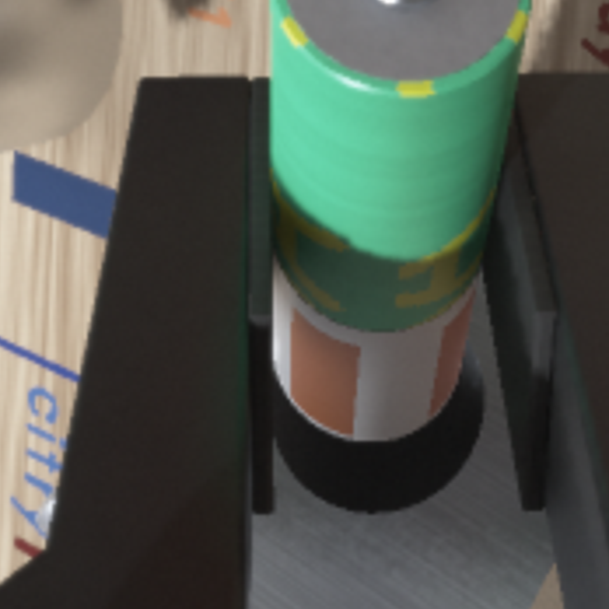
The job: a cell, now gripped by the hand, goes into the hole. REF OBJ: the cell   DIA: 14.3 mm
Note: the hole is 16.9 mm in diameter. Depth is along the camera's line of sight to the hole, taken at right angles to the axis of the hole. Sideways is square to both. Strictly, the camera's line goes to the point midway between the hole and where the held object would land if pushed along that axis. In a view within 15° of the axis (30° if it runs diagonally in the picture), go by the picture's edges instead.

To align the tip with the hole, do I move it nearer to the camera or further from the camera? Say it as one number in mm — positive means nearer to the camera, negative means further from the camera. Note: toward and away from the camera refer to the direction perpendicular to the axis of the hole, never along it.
1.1

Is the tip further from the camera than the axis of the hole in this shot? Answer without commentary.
Yes

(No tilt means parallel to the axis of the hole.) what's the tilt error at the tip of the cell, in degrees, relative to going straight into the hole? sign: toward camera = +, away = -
-4°

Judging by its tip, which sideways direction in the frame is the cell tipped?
Left

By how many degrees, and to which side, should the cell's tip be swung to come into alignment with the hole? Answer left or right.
10 degrees, right
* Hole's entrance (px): (376, 398)
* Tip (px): (366, 345)
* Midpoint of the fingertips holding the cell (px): (376, 164)
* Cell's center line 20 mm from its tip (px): (378, 225)
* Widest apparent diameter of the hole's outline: 223 px
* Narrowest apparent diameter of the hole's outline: 212 px
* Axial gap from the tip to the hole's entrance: 6.9 mm
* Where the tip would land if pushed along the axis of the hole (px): (381, 381)
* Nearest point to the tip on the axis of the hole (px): (361, 363)
